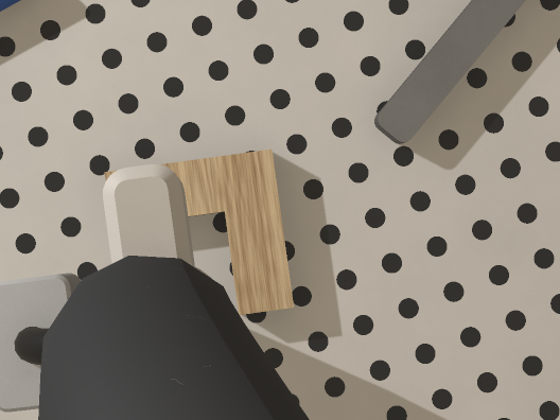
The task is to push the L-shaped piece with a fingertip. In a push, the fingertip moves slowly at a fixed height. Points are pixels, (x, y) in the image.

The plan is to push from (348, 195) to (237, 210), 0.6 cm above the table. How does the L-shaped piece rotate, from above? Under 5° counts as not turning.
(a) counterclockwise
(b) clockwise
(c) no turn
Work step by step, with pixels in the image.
In the image, it goes mostly left.
The center of mass is at (217, 215).
The push's line passes through the center of mass.
Pushing left, through the center of mass, slides it with almost no turn.
Answer: c
